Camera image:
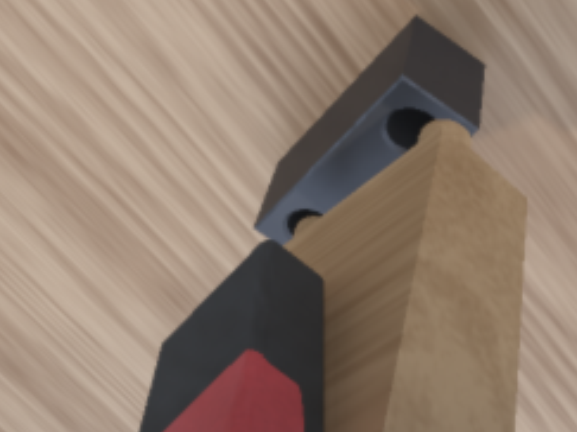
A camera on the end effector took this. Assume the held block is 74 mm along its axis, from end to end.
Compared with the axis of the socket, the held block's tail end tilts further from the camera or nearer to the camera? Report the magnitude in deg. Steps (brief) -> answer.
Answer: If it were straight, the held block would be seen about 42° from end-on
It's seen about 41° from end-on
Its tail end leans 42 - 41 = 1° nearer to the camera, so its leading end points further from the camera
So: 1° nearer

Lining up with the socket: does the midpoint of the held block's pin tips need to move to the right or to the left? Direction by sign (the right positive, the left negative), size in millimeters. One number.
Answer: -3.2

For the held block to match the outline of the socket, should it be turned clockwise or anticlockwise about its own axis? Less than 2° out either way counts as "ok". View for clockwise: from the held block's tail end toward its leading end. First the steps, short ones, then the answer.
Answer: Across its leading end, its midline runs from (362, 172) to (396, 201)
Matched to the socket, that would run from (360, 173) to (398, 200)
So it's rolled about 6° clockwise
So: Anticlockwise

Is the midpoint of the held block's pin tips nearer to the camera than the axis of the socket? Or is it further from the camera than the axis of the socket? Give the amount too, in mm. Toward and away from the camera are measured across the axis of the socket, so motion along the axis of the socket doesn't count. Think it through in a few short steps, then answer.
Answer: Leading end at (379, 187), socket at (358, 183)
Gap along the axis ≈ 6.6 mm
Pushed straight in, it lands at (386, 157)
Its miss has a component of 32.8 px nearer to the camera
Scale that way ≈ 5.11 px/mm
Offset = 32.8 / 5.11 = 6.4 mm
So: 6.4 mm nearer

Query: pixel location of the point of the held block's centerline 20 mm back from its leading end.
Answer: (350, 293)

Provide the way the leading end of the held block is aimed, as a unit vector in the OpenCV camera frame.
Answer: [0.23, -0.45, 0.86]

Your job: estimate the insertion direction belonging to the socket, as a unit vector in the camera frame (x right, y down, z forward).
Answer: [0.20, -0.47, 0.86]

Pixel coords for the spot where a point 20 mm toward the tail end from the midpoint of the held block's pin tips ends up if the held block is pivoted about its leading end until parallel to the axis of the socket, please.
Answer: (355, 297)
